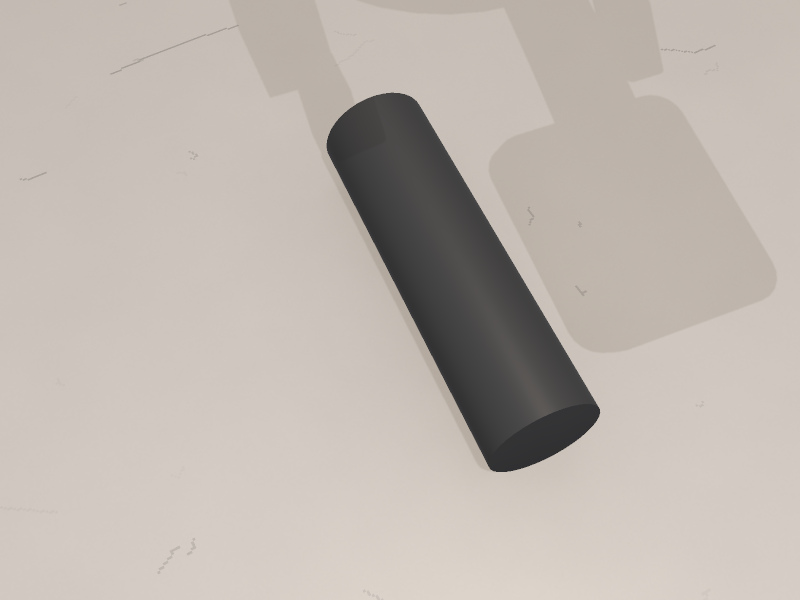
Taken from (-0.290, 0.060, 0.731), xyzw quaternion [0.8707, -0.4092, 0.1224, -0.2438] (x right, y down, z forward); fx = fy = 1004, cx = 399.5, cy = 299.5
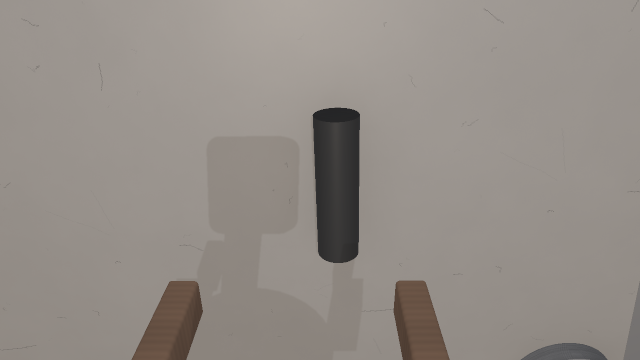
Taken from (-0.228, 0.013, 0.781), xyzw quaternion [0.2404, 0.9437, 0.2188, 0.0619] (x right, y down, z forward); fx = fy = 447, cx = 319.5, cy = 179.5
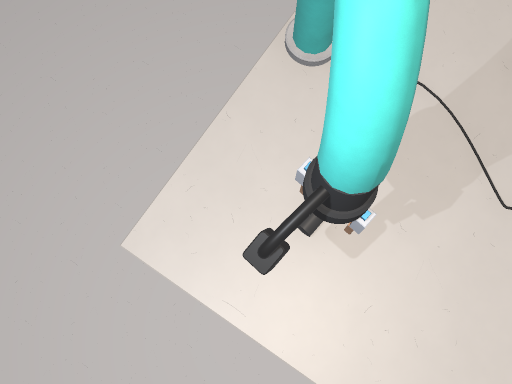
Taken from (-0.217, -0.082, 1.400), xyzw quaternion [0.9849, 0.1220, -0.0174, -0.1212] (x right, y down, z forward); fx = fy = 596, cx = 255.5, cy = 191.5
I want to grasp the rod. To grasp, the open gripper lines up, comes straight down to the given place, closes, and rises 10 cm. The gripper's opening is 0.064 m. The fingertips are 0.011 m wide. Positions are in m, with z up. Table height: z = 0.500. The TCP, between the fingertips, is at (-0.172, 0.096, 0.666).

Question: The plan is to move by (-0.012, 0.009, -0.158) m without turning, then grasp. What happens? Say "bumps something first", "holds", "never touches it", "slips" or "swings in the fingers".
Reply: holds

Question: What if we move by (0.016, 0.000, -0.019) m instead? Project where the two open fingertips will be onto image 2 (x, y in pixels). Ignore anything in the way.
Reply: (179, 278) and (348, 278)

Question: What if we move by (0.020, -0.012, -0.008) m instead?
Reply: (140, 279) and (323, 279)

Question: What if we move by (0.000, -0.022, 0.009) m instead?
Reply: (148, 266) and (366, 265)

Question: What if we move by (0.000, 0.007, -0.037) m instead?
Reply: (234, 248) and (389, 247)
